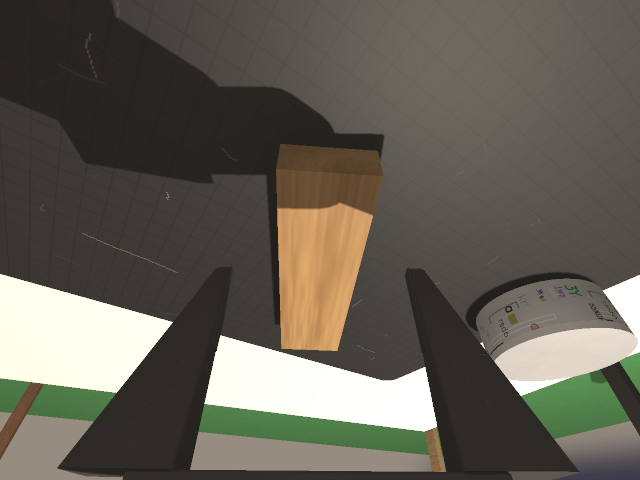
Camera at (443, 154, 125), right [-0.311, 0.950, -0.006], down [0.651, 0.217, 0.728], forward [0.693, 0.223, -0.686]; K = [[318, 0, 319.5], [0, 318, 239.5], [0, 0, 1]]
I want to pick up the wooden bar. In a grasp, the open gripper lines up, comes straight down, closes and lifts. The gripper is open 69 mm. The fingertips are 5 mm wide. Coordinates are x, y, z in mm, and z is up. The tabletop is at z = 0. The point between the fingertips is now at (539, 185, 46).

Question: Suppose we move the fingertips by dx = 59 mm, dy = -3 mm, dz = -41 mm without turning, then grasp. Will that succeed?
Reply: No
